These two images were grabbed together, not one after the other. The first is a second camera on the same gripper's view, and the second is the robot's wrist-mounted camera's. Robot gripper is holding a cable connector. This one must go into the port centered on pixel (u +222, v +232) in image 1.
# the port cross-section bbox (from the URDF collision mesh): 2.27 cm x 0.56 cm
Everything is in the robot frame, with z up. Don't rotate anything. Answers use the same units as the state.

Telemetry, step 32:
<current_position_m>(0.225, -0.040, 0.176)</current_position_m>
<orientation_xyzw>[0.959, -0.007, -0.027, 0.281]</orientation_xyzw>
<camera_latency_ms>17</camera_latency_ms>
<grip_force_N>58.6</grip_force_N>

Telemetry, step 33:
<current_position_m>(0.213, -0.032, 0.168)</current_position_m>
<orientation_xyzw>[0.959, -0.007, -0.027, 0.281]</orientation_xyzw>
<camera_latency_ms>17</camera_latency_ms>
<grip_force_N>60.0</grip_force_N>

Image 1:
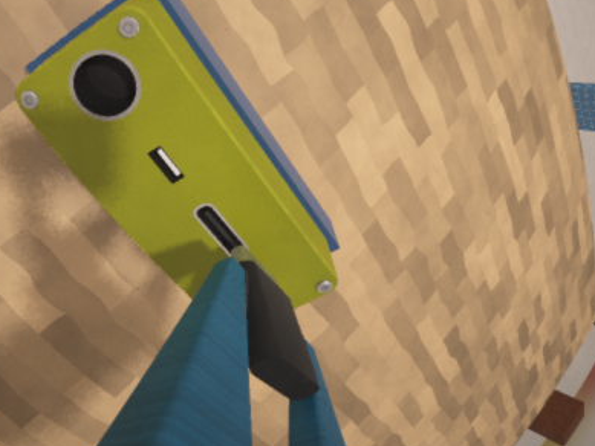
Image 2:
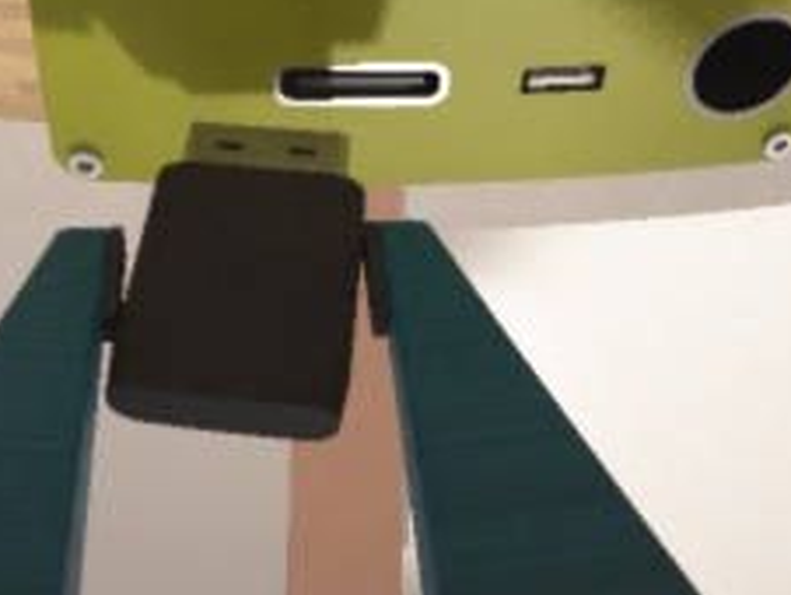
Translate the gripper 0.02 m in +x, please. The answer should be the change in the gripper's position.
(0.020, 0.000, 0.000)
